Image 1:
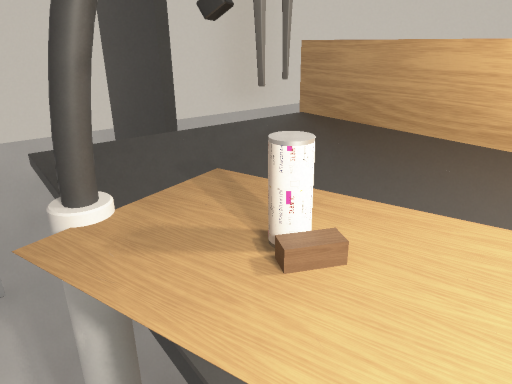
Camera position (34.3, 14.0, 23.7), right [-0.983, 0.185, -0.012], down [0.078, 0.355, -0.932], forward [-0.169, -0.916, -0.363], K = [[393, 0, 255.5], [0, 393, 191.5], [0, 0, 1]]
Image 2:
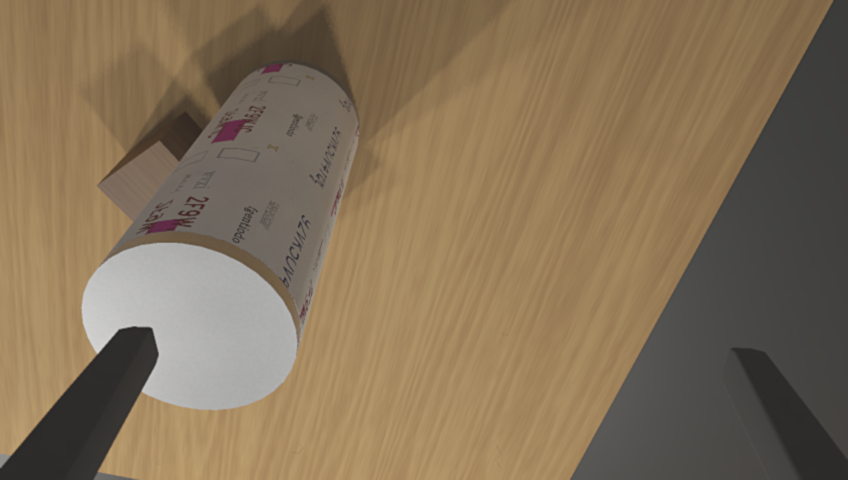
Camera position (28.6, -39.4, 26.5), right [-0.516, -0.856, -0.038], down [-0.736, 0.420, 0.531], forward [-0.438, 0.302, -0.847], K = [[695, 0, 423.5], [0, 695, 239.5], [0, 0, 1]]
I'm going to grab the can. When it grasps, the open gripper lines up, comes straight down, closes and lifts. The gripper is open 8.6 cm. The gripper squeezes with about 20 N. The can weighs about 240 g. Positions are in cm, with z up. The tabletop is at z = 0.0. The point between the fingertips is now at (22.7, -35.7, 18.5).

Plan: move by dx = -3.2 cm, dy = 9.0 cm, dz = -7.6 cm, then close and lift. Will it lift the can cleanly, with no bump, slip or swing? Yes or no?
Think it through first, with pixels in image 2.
Open fingertips: (99, 360) and (382, 371)
Their height above the table: 11.0 cm
Way in: clear.
Between the pads: nothing. They close 0.3 cm to the side of it.
Answer: No

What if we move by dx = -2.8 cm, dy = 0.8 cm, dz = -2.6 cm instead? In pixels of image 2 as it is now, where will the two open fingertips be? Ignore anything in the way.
(268, 364) and (689, 379)

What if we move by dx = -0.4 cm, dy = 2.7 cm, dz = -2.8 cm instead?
(122, 314) and (552, 329)
